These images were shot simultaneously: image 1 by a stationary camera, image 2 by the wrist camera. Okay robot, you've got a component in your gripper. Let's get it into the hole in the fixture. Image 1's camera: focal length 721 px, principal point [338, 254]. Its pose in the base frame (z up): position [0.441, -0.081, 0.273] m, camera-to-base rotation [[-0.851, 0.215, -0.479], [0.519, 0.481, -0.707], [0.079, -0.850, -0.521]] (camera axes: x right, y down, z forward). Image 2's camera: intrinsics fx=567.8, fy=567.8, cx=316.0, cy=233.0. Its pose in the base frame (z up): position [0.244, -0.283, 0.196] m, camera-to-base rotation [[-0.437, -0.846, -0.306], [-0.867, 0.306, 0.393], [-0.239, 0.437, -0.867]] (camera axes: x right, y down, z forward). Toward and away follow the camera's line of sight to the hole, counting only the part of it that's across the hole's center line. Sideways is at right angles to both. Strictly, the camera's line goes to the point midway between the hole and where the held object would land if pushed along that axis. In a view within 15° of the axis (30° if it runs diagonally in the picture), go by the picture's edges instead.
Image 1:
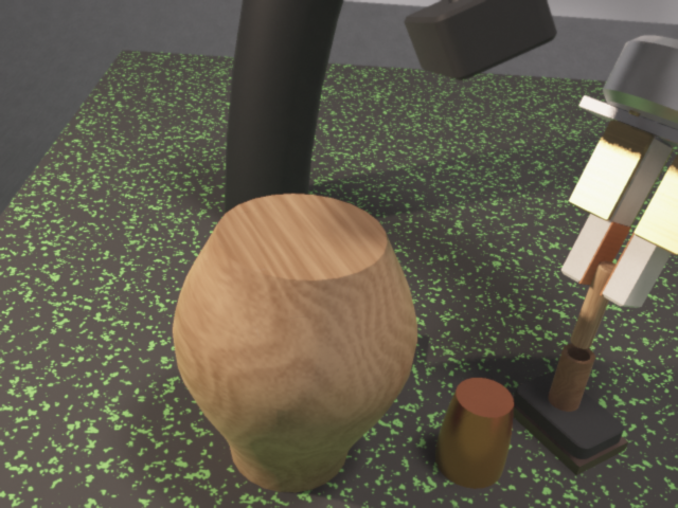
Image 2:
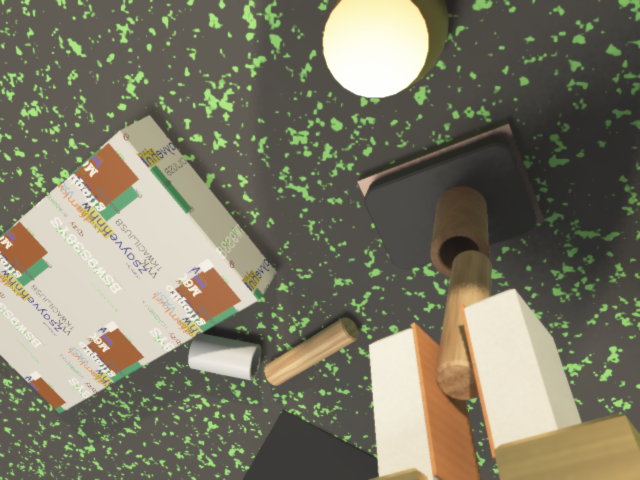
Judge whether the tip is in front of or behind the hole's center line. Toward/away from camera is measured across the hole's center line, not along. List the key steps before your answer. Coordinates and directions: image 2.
Image 2: tip at [472, 266], hole at [459, 254]
Image 1: tip at [580, 342], hole at [578, 353]
Let g be the gap along the axis, d the offset away from image 2's camera, and s the offset to the right in image 2
s ≈ 3.5 mm
In image 2 it looks 3.1 mm out along the axis: 0.47 g + 0.88 d - 0.02 s = 3.1
In image 1 it looks 5.3 mm out along the axis: 0.82 g + 0.34 d + 0.47 s = 5.3
Solving: g = 3.8 mm, d = 1.6 mm
Answer: behind

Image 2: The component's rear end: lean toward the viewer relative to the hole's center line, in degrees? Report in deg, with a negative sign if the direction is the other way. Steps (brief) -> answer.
Tip at [472, 266]
30 mm back along its center line: [465, 330]
If it were straight, that would be at [471, 328]
The difference has a component of 2.4 px away from the viewer
At about 3.54 px/mm, that's 2.4 / 3.54 = 0.7 mm
Its rear end leans asin(0.7 / 30) = 1° that way, so its tip points toward the viewer
Answer: -1

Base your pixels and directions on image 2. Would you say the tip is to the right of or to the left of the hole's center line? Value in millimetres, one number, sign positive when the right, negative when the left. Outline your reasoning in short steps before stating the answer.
Tip at [472, 266], hole at [459, 254]
Gap along the axis ≈ 3.9 mm
Pushed straight in, it lands at [472, 259]
Its miss has a component of 12.6 px to the right
Scale that way ≈ 3.63 px/mm
Offset = 12.6 / 3.63 = 3.5 mm
Answer: 3.5

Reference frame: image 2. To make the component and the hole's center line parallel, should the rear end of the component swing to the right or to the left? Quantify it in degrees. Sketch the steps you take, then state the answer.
Tip at [472, 266]
30 mm back along its center line: [465, 330]
If it were straight, that would be at [471, 328]
The difference has a component of 6.1 px to the left
At about 4.45 px/mm, that's 6.1 / 4.45 = 1.4 mm
Its rear end leans asin(1.4 / 30) = 3° that way, so its tip points to the right
Answer: 3° right
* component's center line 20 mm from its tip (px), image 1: [592, 312]
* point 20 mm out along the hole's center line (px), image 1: [589, 322]
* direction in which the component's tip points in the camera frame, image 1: [-0.11, 0.83, 0.55]
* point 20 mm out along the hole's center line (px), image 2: [457, 291]
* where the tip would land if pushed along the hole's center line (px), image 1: [578, 348]

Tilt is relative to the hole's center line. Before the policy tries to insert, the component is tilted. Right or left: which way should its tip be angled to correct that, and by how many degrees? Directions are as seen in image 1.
Right, 3 degrees

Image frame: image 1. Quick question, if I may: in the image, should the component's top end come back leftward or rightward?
It should come back 3° leftward.
